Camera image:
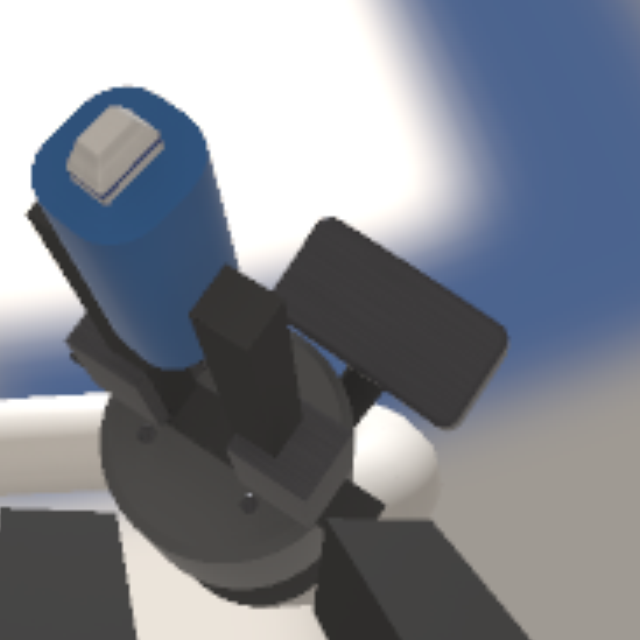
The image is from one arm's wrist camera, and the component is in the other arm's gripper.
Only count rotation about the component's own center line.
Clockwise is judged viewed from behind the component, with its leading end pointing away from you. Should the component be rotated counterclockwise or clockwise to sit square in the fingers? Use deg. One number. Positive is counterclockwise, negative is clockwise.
-8

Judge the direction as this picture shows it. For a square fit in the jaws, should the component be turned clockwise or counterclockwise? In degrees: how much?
8° counterclockwise
